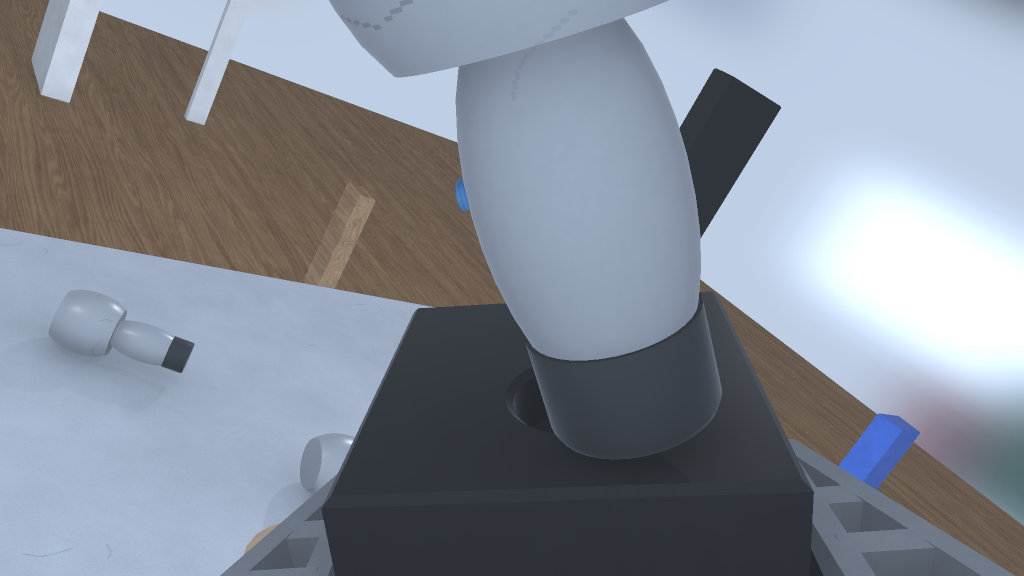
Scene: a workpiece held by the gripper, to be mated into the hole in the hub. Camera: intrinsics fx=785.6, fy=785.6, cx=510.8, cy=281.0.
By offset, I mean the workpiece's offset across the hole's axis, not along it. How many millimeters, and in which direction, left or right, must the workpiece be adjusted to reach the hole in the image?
4 mm, left
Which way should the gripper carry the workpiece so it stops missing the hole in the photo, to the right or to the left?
It should carry it to the left.
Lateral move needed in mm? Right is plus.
-4 mm
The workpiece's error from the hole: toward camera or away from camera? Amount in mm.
Toward camera, 8 mm.
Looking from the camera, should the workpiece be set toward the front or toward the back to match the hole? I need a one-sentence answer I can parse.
It should be set toward the back.
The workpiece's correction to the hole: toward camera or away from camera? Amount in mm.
Away from camera, 8 mm.
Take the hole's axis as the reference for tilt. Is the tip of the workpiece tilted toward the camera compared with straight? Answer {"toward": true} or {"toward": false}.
{"toward": false}
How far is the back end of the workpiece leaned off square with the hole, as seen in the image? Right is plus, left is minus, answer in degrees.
-11°
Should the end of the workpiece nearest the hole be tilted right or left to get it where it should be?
left
